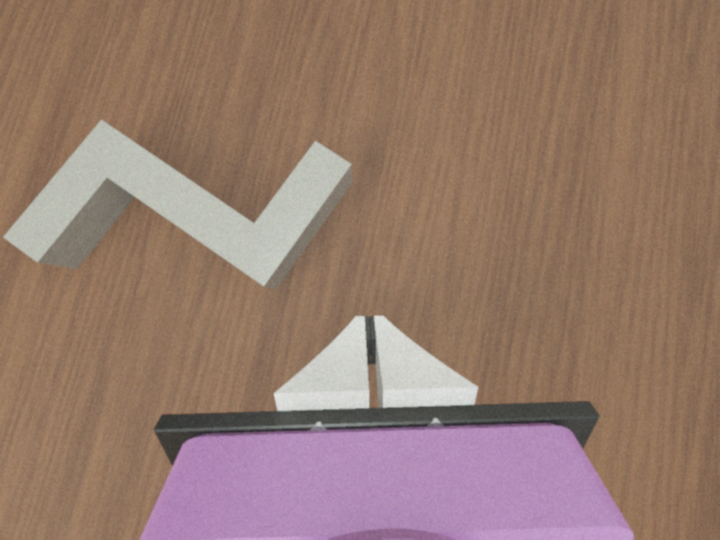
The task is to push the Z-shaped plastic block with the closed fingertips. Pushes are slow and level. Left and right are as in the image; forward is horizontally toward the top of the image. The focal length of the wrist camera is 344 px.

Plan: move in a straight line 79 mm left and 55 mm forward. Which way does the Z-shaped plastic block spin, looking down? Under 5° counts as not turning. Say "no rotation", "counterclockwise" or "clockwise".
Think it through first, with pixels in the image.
The push goes from [369, 328] to [199, 209].
In the image, it goes mostly left.
The center of mass is at [191, 207].
The push's line passes through the center of mass.
Pushing left, through the center of mass, slides it with almost no turn.
Answer: no rotation
